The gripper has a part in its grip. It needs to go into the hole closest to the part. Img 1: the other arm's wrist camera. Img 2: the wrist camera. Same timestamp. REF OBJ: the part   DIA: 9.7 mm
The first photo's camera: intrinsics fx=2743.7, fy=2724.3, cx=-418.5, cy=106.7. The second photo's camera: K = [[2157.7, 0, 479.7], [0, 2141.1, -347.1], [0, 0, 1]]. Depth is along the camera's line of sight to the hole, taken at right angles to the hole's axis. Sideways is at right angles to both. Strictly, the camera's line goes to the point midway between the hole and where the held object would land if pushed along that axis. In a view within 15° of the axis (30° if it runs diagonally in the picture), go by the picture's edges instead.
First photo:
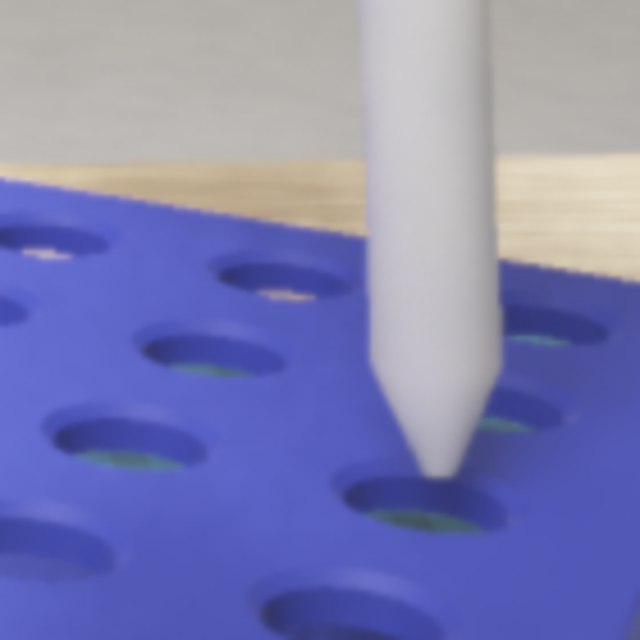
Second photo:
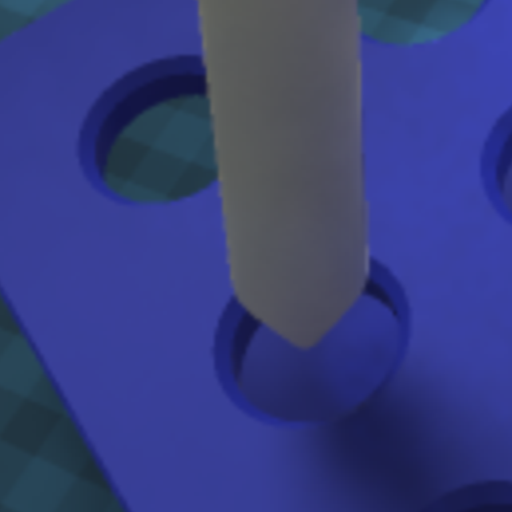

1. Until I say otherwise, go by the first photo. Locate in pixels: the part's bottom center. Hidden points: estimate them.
(439, 472)
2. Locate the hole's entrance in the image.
(427, 494)
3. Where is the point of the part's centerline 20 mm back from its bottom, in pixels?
(431, 222)
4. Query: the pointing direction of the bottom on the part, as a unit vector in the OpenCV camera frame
[0.06, 0.99, 0.11]
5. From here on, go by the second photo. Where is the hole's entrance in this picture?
(311, 334)
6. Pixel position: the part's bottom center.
(305, 333)
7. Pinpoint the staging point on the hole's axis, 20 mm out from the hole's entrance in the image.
(246, 178)
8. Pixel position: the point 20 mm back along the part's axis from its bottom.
(292, 173)
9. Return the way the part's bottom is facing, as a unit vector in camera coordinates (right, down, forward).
[-0.01, 0.75, 0.66]
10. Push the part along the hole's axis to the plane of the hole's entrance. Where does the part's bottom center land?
(310, 345)
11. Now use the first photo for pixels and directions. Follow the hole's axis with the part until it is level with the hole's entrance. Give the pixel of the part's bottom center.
(436, 493)
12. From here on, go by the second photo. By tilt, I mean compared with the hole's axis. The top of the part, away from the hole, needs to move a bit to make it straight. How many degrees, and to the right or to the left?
9° to the left
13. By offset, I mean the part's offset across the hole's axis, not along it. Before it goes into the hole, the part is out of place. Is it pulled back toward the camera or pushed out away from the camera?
Pulled back
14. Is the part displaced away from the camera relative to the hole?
No
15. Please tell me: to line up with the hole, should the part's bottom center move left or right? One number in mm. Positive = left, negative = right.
-0.4
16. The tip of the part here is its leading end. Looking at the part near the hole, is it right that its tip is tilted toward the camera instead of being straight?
No
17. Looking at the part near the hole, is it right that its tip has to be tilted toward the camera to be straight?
Yes
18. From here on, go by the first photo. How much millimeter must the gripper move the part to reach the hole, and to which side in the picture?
0.7 mm to the left
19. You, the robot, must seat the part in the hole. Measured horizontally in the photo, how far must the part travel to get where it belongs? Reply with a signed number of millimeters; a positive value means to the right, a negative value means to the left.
-0.7 mm
